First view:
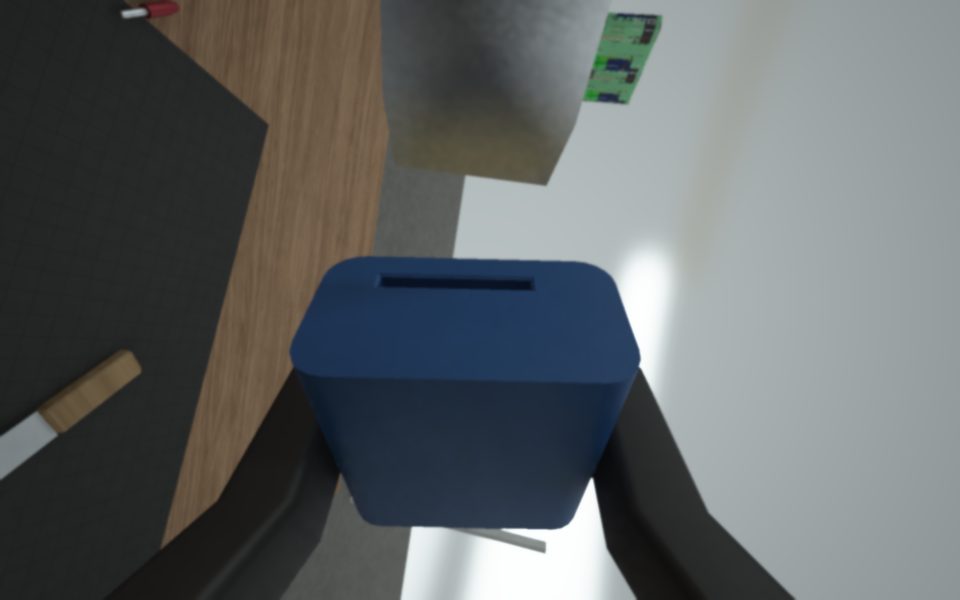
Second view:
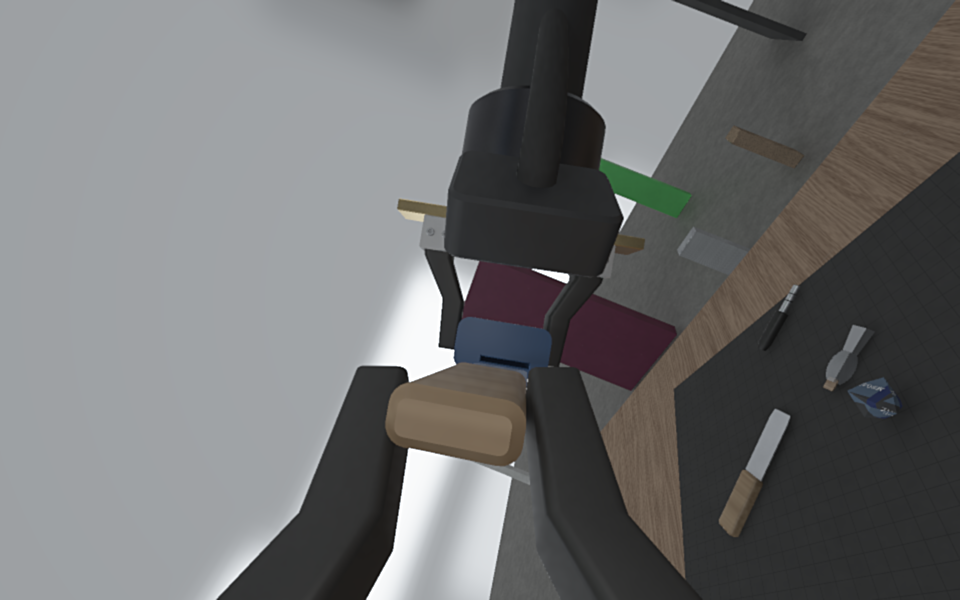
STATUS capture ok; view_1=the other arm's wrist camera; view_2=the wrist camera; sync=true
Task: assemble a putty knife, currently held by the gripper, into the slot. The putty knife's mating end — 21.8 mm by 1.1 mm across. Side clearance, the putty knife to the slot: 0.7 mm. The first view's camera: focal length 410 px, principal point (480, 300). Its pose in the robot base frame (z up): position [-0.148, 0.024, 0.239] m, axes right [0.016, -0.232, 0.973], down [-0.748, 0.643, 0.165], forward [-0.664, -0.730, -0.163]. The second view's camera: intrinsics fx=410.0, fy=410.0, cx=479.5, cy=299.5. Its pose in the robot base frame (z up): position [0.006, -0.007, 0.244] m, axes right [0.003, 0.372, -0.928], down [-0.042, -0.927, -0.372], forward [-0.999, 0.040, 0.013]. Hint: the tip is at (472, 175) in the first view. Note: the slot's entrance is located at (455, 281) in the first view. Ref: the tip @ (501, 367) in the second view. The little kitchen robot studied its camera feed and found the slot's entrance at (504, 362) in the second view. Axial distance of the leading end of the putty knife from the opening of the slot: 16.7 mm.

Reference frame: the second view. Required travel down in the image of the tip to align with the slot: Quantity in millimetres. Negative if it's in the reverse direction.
-0.4

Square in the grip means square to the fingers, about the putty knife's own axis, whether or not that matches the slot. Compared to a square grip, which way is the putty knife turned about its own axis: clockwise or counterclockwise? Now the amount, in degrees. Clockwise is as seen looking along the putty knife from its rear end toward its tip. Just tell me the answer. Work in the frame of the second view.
Clockwise, 8.7°

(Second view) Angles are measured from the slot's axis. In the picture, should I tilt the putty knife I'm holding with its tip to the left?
Yes

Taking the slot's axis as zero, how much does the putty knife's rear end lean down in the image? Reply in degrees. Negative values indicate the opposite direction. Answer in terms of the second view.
-2.8

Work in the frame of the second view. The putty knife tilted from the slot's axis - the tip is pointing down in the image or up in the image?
Down

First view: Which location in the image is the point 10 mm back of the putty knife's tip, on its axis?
(483, 90)

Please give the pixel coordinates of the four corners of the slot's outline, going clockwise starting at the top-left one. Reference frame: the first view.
(380, 274), (530, 278), (532, 288), (377, 285)

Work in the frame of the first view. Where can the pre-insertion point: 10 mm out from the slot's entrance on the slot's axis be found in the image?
(453, 224)

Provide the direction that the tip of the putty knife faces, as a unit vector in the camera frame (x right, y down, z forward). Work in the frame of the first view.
[-0.14, 0.72, 0.68]

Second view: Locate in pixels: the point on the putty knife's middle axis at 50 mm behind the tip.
(491, 379)

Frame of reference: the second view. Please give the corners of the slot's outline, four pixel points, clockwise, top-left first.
(481, 355), (529, 363), (528, 369), (480, 360)

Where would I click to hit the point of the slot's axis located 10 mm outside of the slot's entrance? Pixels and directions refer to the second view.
(506, 364)

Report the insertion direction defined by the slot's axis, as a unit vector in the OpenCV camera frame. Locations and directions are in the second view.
[0.00, 0.04, 1.00]

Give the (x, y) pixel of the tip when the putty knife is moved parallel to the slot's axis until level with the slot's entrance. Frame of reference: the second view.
(499, 363)

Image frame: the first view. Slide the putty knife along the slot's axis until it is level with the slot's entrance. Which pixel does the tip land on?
(471, 278)

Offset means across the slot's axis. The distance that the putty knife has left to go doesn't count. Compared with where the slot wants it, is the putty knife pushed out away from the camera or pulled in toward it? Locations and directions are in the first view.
Pushed out

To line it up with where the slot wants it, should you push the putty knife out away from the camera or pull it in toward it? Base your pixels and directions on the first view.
Pull in
